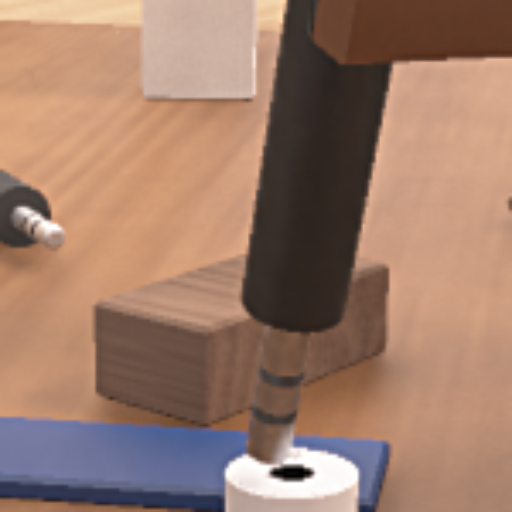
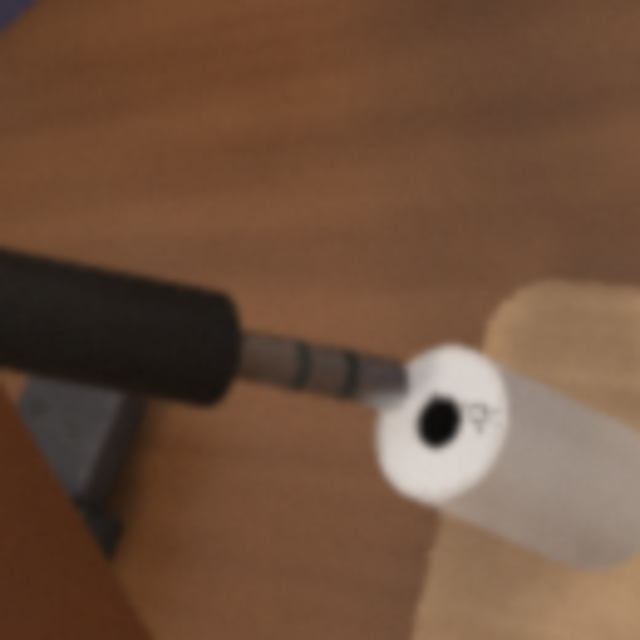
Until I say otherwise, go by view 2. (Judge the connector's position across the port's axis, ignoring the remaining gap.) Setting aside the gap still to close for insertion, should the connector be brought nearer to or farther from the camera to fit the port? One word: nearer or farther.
nearer
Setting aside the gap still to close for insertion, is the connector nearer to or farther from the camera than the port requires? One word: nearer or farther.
farther
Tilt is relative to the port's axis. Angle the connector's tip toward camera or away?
away
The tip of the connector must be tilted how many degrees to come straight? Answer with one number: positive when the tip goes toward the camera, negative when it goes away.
-9°
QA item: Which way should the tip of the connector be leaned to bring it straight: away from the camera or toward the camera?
The tip should be leaned 9° away from the camera.
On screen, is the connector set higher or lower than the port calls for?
higher
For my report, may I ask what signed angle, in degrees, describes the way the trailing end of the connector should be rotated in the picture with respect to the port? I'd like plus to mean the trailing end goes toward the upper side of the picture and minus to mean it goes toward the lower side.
+13°
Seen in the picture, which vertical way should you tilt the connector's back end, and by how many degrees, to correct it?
Up, 13°
